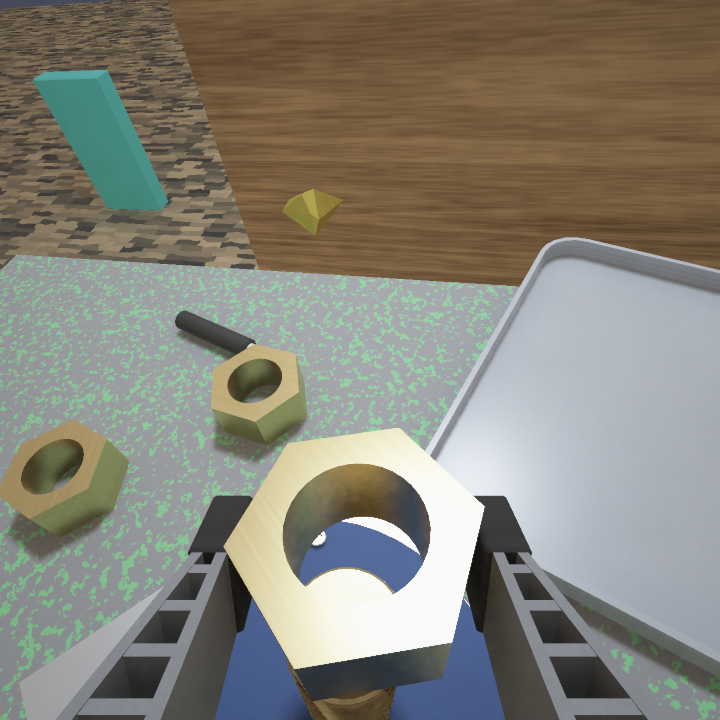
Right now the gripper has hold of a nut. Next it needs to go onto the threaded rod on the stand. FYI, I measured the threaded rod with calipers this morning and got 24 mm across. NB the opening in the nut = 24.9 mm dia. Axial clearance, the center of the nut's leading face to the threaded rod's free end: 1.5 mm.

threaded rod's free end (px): x=345, y=628
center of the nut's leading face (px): x=362, y=575
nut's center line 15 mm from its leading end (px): x=358, y=540
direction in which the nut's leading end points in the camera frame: [0.05, 0.72, 0.69]
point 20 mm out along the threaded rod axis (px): x=342, y=592
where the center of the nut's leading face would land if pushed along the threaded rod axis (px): x=362, y=578
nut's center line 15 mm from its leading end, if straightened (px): x=362, y=543
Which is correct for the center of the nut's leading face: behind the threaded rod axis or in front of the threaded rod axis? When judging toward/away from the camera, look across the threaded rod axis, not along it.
behind
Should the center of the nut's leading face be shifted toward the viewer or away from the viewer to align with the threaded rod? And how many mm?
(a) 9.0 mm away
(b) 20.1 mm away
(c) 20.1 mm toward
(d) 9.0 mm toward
d
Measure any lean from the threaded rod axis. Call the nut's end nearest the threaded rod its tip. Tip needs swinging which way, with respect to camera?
Away from the camera.
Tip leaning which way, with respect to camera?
Toward the camera.
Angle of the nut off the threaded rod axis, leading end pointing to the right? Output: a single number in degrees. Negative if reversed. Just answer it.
3
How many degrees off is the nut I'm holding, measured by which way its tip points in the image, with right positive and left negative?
3°
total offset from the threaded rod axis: 9.6 mm
